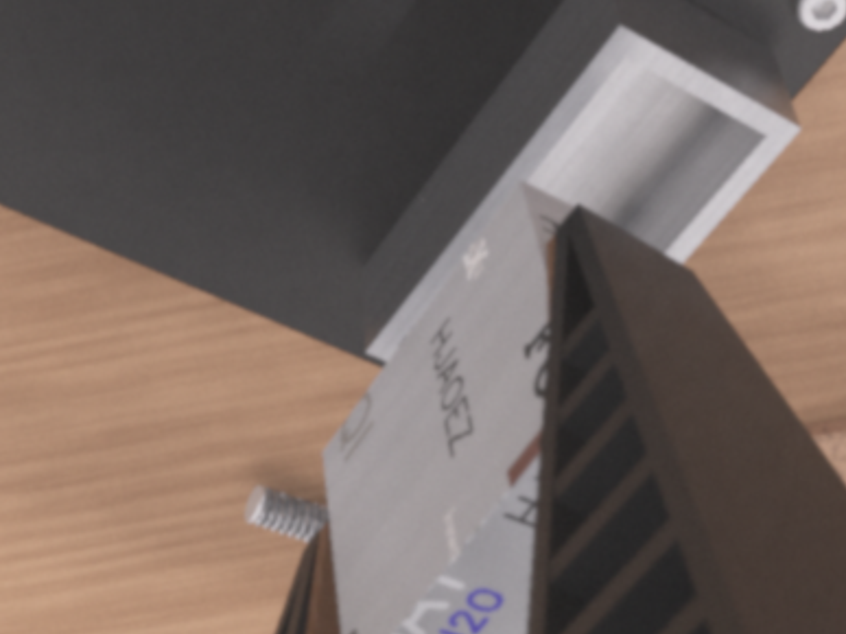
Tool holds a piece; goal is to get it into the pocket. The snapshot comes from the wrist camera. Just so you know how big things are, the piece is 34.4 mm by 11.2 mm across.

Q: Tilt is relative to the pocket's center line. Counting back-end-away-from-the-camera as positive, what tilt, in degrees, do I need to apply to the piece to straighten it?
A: 3 degrees

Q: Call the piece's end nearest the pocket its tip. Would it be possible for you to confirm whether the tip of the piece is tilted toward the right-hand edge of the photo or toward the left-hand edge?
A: It is tilted toward the left-hand edge.

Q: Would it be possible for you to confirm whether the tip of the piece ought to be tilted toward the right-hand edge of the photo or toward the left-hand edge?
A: It ought to be tilted toward the right-hand edge.

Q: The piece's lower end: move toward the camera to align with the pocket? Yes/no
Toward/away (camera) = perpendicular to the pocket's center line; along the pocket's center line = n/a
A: no

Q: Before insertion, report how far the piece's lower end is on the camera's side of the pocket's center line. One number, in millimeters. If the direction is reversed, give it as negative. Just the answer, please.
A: 2

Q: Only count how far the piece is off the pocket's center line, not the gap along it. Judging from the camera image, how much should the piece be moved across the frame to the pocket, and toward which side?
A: 12 mm toward the right

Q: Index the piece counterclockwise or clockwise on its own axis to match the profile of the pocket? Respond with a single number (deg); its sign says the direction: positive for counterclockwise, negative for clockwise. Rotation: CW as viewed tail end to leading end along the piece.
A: 0
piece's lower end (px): (468,343)
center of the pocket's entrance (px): (575,244)
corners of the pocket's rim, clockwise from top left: (625,56), (767,135), (532,404), (397,346)
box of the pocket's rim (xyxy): [397, 56, 767, 404]
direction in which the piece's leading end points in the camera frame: [-0.17, -0.63, 0.76]
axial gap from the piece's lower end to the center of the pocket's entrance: 15 mm
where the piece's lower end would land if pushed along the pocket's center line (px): (457,246)
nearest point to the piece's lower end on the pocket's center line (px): (593,341)
